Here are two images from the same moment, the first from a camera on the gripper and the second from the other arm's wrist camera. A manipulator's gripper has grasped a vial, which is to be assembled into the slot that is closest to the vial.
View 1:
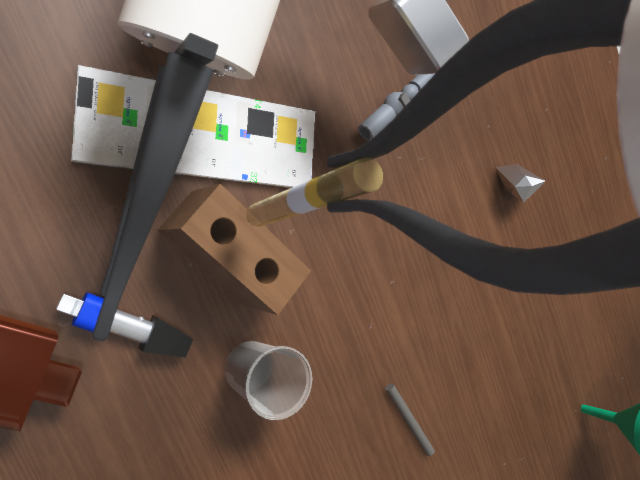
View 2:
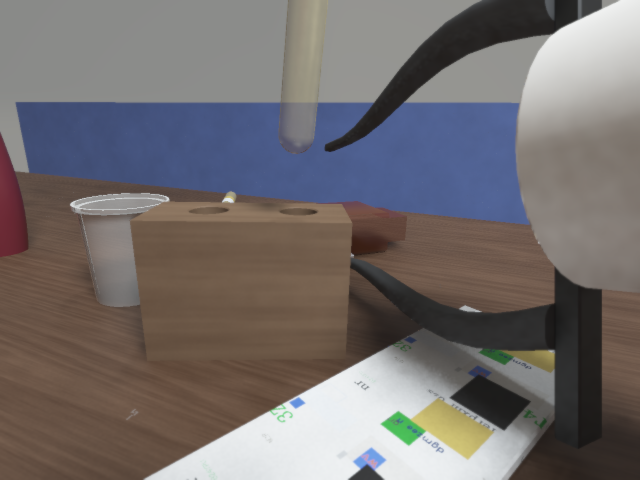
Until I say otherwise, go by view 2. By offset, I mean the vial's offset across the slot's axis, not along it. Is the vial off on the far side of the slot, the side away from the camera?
No
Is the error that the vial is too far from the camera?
No
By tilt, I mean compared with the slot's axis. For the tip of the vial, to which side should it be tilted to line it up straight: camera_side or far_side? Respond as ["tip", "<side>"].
["tip", "camera_side"]
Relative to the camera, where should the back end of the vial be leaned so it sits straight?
Away from the camera
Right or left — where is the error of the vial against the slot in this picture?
Left
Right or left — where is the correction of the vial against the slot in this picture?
Right
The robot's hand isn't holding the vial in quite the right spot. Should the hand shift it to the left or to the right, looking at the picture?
It should shift it to the right.
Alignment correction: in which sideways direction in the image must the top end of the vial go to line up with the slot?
Left
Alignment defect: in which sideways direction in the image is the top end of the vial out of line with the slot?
Right
